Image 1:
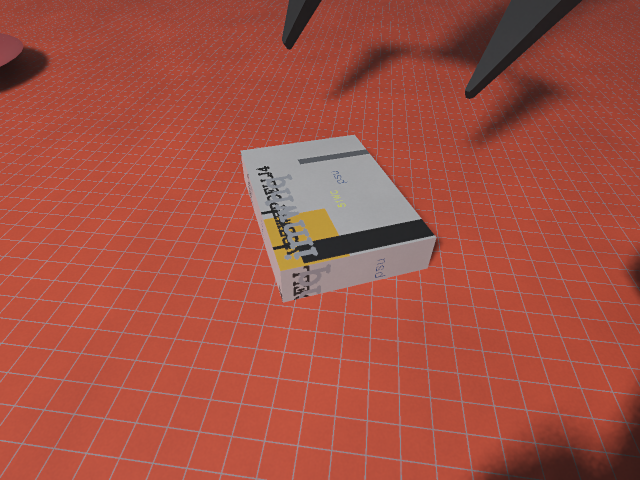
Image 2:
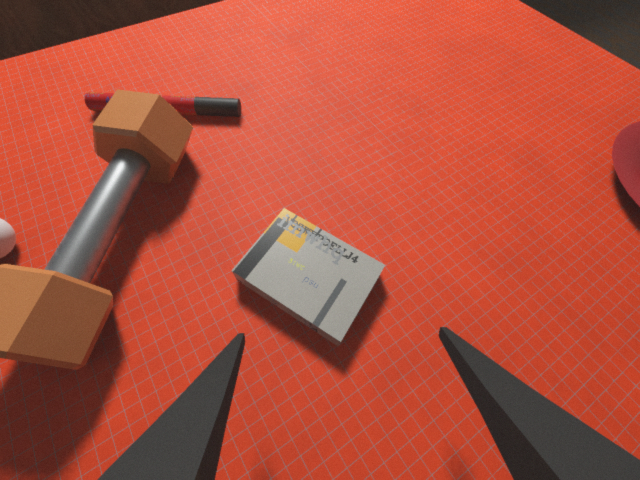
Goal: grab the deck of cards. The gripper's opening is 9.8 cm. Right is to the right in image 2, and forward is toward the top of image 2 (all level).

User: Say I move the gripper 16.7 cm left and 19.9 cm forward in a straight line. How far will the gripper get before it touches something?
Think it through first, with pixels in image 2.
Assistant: Path of the gripper's tip: (343, 334) to (124, 74)
Height above the table: 5.1 cm to 5.1 cm
After 17.5 cm, a finger hits the dumbbell at (102, 132).
Answer: About 17.5 cm
